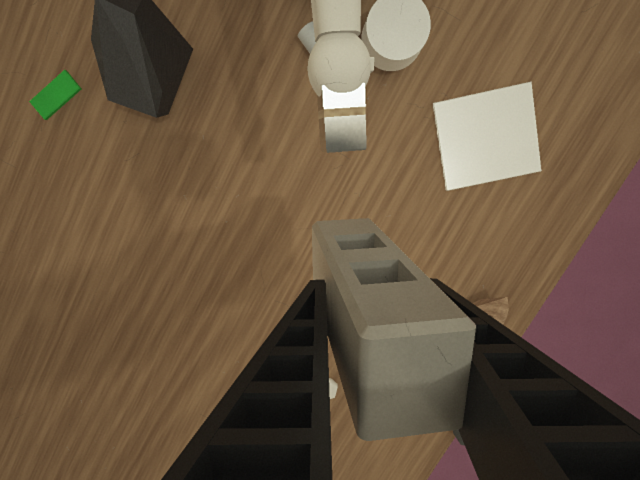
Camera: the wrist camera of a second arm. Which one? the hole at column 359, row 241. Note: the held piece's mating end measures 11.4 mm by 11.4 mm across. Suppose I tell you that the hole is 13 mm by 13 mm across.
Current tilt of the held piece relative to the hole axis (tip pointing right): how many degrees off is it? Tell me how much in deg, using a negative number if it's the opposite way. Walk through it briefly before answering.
Tip at (342, 150)
30 mm back along its center line: (337, 37)
If it were straight, that would be at (342, 35)
The difference has a component of 5.9 px left
At about 3.73 px/mm, that's 5.9 / 3.73 = 1.6 mm
Its tail end leans asin(1.6 / 30) = 3° that way, so its tip points right
So: 3
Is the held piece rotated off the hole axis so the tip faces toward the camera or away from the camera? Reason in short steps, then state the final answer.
If it were straight, the held piece would be seen about 84° from end-on
It's seen about 88° from end-on
Its tail end leans 88 - 84 = 4° away from the camera, so its tip points toward the camera
So: Toward
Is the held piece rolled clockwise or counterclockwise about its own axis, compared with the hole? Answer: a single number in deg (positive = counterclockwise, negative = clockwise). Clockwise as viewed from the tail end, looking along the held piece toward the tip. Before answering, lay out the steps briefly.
Across its tip, its midline runs from (324, 152) to (360, 149)
Matched to the hole, that would run from (324, 152) to (360, 149)
So it's rolled about 0°
So: 0
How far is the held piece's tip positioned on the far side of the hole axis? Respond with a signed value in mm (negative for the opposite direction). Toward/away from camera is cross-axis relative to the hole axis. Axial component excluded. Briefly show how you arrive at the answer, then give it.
Tip at (342, 150), hole at (359, 241)
Gap along the axis ≈ 24.8 mm
Pushed straight in, it lands at (342, 232)
Its miss has a component of 8.9 px away from the camera
Scale that way ≈ 1.03 px/mm
Offset = 8.9 / 1.03 = 8.6 mm
So: 8.6
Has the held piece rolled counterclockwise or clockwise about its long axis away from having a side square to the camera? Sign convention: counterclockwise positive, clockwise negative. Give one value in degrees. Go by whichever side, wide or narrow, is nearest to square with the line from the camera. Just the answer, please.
11
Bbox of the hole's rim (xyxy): [333, 233, 387, 250]
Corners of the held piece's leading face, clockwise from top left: (321, 151), (356, 149), (365, 149), (327, 152)
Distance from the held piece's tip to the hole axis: 9.9 mm
